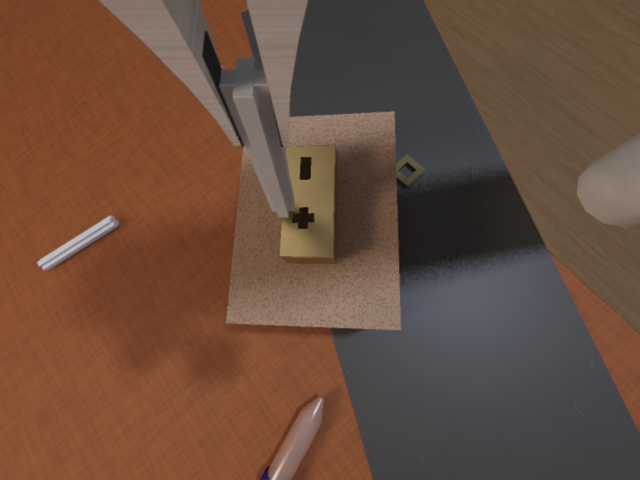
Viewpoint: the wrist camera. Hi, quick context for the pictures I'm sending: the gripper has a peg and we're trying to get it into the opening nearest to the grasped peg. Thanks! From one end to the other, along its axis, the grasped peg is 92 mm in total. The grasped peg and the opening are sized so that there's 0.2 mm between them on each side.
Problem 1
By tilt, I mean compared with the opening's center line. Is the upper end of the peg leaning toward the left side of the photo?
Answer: No
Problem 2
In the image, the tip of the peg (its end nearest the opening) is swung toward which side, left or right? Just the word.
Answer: left
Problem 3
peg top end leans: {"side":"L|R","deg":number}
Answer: {"side":"R","deg":7.5}
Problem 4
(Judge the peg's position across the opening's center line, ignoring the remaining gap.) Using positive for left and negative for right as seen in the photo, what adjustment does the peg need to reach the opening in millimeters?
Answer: -9.6 mm
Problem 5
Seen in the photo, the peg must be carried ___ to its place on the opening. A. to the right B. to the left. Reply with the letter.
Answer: A
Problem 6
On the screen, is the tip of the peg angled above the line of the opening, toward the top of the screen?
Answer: No
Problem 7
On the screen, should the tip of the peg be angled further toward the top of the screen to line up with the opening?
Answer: Yes
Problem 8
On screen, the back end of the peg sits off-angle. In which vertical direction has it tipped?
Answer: Up
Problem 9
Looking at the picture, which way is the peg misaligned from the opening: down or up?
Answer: Up
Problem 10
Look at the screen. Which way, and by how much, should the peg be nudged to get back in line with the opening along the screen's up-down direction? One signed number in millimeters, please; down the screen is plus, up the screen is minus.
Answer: +4.3 mm
